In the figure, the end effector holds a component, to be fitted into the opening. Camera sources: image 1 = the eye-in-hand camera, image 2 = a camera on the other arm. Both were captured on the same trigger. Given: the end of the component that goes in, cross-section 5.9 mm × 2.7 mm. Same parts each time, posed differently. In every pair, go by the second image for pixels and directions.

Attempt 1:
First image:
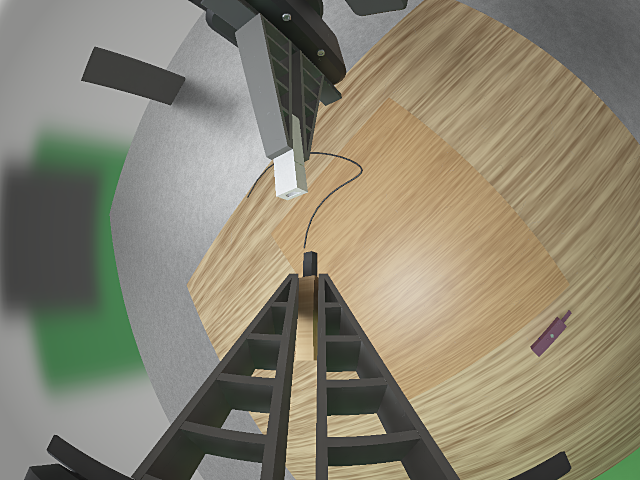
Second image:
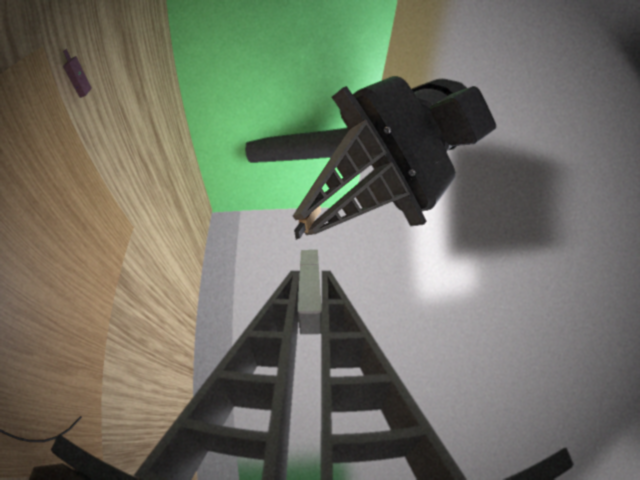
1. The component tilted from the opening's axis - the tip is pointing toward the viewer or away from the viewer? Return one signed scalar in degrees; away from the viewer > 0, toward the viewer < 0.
3
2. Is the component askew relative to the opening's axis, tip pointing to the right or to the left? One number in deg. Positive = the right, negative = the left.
-16
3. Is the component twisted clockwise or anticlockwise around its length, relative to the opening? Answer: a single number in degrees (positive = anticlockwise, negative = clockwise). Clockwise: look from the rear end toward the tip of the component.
-6
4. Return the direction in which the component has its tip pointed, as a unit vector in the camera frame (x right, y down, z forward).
[-0.24, 0.47, -0.85]

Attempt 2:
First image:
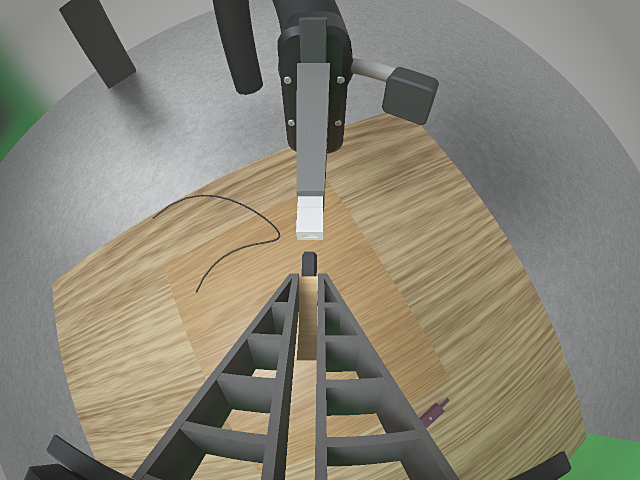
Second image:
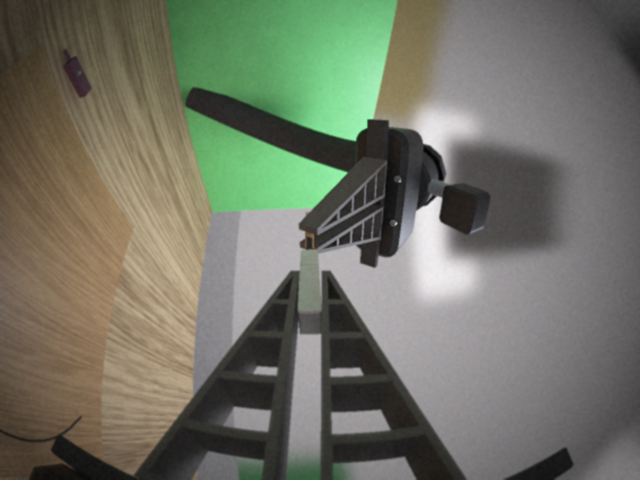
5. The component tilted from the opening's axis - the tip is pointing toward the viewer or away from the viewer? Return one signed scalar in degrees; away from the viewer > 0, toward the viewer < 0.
0
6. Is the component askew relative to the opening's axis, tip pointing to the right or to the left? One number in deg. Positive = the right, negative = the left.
0
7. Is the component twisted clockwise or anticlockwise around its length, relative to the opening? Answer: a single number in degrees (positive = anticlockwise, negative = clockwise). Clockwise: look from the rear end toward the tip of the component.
0
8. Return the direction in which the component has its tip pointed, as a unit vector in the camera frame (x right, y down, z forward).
[0.04, 0.46, -0.89]

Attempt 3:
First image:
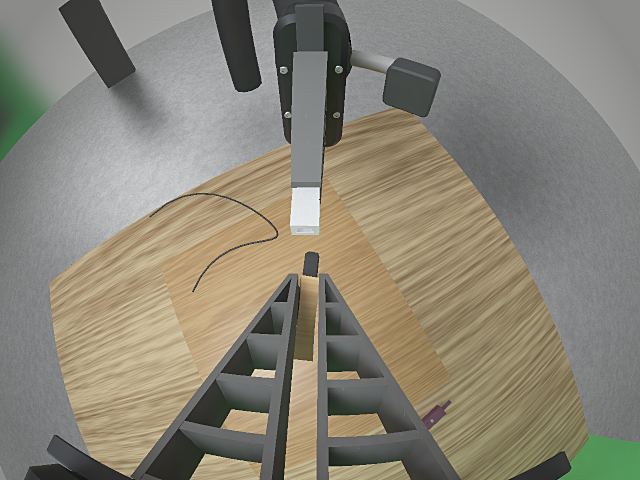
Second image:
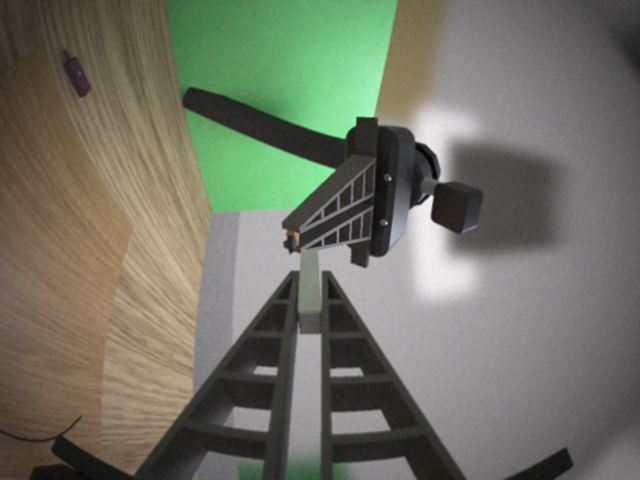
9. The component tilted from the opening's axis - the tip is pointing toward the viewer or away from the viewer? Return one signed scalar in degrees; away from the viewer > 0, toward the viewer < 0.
-5
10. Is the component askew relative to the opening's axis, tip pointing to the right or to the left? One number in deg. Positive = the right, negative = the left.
-1
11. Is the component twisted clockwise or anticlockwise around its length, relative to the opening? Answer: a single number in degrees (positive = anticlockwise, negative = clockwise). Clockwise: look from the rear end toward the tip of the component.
-13
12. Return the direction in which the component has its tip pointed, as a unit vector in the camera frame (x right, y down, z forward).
[0.03, 0.38, -0.93]

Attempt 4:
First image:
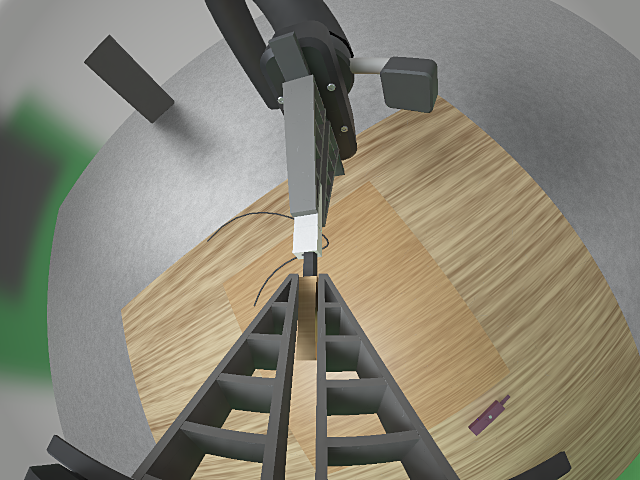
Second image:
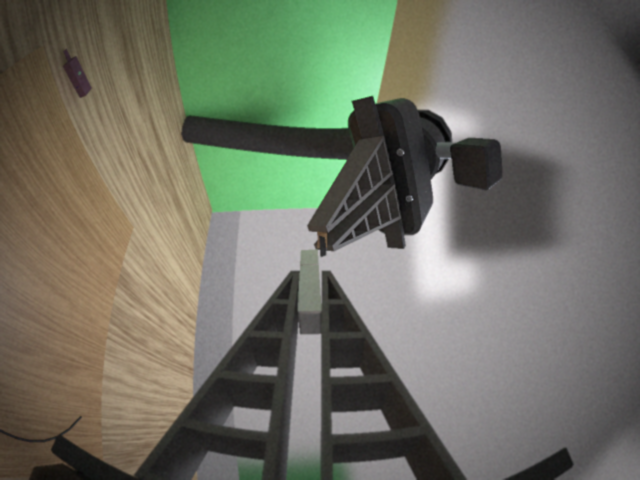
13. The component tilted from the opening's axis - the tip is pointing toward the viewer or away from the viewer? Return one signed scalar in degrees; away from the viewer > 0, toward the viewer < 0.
0
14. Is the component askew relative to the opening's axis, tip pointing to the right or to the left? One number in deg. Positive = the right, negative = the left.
0
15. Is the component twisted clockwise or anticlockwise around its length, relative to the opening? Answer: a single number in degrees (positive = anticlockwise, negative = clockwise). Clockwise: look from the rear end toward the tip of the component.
-1
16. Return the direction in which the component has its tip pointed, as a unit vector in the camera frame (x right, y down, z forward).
[0.04, 0.46, -0.89]
